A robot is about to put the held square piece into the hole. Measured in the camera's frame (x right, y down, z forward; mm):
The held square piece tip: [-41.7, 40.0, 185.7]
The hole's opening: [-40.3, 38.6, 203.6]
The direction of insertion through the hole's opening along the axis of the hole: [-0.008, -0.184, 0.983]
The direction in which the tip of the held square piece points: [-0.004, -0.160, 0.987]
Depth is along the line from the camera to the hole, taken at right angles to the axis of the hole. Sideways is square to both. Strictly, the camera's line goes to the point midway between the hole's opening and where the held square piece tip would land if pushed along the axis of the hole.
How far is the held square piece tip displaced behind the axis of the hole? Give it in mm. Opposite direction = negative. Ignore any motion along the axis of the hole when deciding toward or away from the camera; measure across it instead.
-1.0

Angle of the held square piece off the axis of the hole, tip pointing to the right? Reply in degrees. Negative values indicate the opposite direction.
0.8

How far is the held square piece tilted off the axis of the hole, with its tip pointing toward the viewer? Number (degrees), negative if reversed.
-1.1

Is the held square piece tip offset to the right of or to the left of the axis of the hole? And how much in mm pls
left, 2.3 mm
